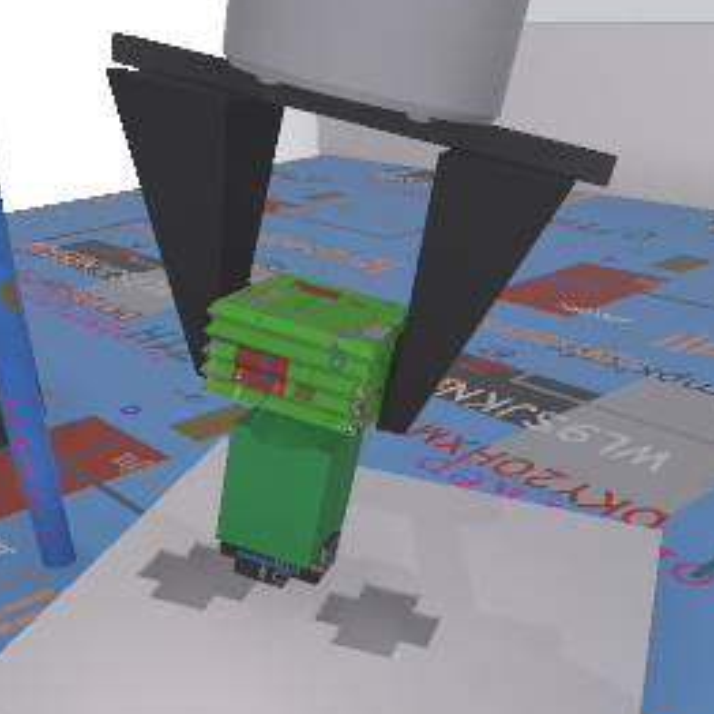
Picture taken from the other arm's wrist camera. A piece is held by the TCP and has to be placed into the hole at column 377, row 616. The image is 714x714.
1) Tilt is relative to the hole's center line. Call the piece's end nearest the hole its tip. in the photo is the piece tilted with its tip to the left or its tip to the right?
left
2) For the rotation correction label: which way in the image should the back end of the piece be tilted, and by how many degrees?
Left, 7°
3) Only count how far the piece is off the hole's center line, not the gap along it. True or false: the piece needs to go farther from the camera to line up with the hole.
False
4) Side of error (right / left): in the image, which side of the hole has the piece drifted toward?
Left
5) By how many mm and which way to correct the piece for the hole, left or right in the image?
30.5 mm right
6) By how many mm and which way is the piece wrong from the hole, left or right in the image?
30.5 mm left
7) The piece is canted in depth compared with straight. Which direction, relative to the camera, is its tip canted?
Toward the camera
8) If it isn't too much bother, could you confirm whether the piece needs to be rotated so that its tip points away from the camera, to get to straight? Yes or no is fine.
Yes
